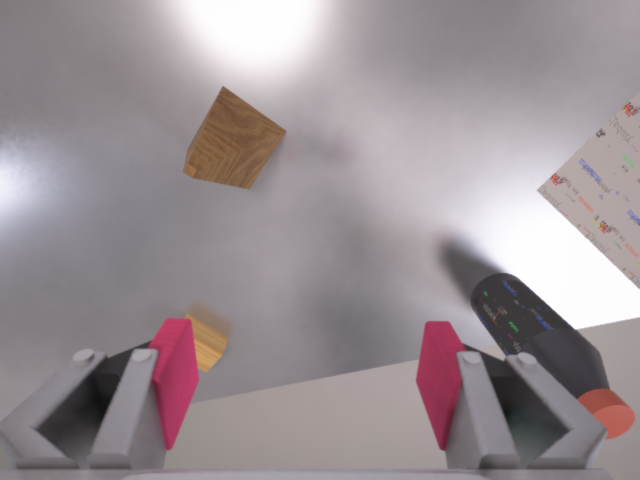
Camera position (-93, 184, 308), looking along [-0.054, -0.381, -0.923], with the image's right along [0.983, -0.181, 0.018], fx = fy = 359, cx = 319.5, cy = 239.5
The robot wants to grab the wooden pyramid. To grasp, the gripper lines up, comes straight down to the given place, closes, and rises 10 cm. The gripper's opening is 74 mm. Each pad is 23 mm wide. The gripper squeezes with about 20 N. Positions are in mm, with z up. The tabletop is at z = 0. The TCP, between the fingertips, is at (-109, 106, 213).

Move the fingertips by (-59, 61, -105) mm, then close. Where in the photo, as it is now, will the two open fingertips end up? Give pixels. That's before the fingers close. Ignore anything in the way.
(114, 149) and (251, 152)

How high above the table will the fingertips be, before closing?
107 mm

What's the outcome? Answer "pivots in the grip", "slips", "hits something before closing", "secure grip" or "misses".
secure grip

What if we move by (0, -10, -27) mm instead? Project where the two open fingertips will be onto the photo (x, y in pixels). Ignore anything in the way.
(223, 326) and (404, 328)

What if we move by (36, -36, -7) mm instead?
(322, 397) and (515, 398)

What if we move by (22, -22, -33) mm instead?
(283, 332) and (452, 333)

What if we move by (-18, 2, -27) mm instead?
(171, 309) and (356, 311)

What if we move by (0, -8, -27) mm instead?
(221, 320) and (403, 322)

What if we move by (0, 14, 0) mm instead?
(181, 315) and (416, 317)

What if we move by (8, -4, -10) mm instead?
(228, 336) and (434, 338)

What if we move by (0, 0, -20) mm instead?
(211, 315) and (405, 317)
